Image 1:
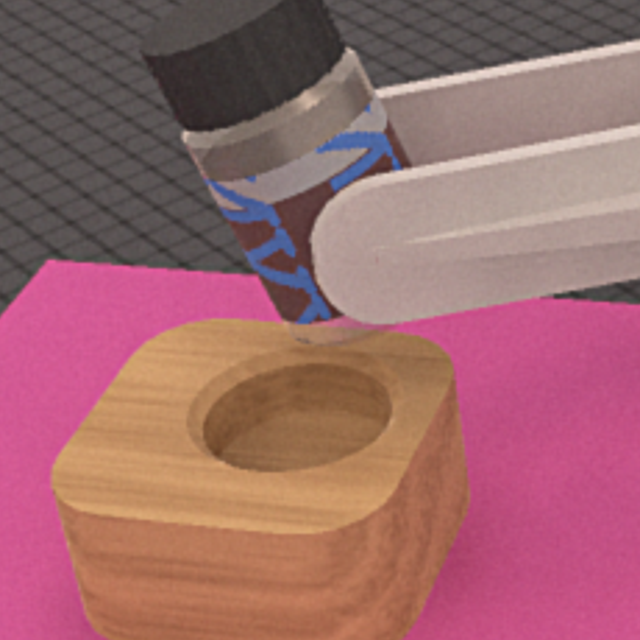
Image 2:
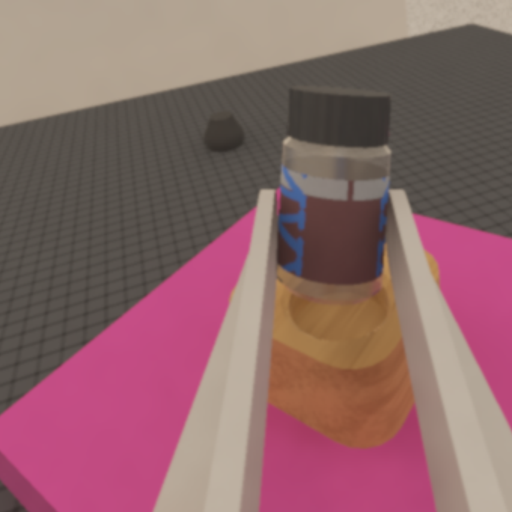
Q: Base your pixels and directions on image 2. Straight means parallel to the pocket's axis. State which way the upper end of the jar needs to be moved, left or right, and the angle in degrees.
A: Left, 11 degrees

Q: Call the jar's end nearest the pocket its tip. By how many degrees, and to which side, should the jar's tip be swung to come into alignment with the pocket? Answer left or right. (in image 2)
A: 11 degrees, right

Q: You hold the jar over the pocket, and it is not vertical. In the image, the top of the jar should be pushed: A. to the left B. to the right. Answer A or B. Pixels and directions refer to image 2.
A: A

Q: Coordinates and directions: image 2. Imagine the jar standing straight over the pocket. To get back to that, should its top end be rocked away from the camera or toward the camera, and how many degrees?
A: Toward the camera, 16 degrees.

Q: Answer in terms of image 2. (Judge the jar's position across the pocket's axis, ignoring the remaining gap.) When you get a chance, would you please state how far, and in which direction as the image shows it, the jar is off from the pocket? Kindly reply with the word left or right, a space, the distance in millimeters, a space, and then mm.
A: left 2 mm

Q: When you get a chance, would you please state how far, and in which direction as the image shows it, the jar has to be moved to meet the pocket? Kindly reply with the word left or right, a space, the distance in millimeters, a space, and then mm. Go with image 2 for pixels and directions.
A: right 2 mm

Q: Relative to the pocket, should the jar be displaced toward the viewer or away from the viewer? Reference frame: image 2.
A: Away from the viewer
